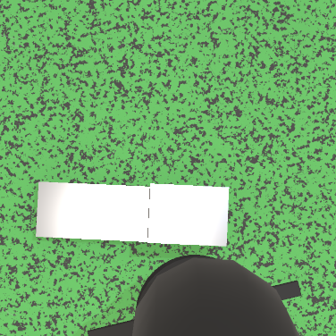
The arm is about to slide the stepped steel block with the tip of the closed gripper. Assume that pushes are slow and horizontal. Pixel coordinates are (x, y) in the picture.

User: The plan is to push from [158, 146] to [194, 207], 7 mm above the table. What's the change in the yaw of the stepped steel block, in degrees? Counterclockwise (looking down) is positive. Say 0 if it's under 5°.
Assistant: -14
